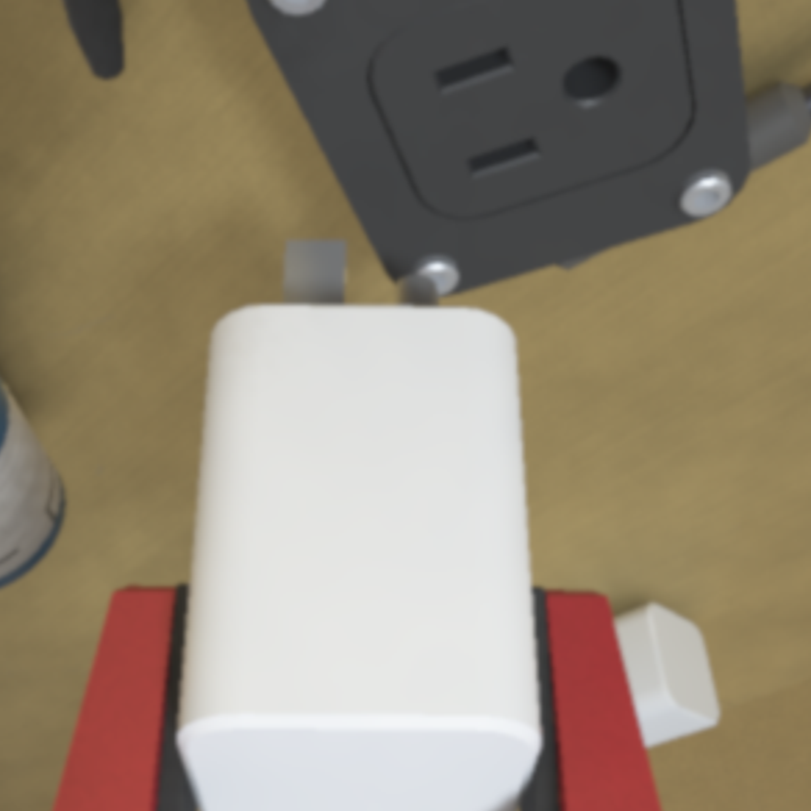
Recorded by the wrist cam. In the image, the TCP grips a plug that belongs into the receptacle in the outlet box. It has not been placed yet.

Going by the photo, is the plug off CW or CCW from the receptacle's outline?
It's off 20° CW.

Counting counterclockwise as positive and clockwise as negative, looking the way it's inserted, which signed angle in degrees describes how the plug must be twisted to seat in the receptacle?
20°

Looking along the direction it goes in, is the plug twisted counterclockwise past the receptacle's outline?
No.

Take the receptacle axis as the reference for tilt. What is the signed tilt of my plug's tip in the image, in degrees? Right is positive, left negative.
5°

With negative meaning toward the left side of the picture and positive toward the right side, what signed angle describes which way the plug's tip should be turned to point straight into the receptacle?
-5°

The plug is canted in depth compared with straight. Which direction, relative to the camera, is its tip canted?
Away from the camera

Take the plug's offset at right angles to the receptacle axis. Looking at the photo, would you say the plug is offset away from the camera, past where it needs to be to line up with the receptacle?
Yes

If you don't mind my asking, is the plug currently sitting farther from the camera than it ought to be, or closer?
farther

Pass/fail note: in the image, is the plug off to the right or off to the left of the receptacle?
Off to the left

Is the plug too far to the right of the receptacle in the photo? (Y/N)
N
